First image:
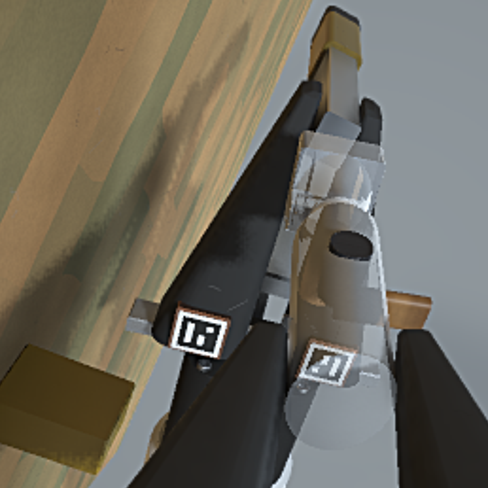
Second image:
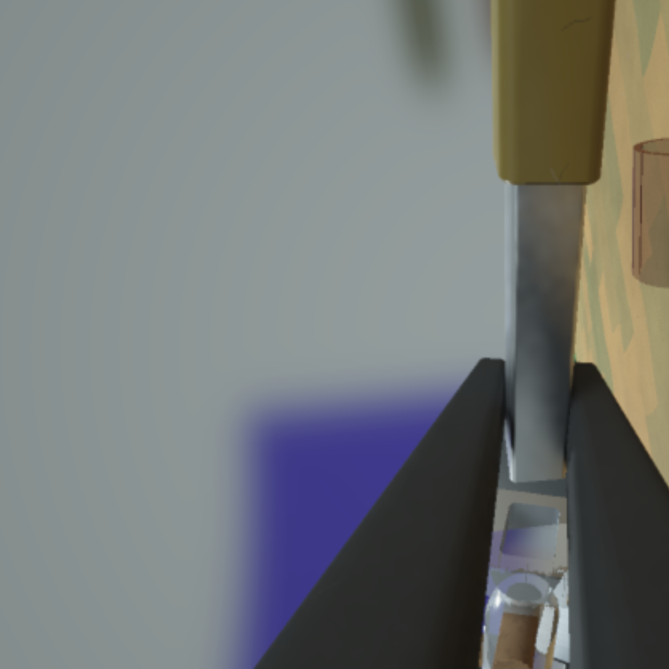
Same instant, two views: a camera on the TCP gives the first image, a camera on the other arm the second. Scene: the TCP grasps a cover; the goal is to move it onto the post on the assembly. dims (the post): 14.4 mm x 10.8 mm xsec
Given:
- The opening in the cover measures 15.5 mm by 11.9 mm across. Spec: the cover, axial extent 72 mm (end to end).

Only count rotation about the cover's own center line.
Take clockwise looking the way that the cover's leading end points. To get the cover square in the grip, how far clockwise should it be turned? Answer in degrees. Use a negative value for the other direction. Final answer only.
-12
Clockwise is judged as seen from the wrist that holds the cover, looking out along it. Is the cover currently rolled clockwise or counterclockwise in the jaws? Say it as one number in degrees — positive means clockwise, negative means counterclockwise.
+12
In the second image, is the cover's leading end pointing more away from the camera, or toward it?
Toward
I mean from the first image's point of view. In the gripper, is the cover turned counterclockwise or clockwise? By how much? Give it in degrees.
12 deg clockwise
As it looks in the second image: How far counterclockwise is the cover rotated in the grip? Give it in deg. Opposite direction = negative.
+12
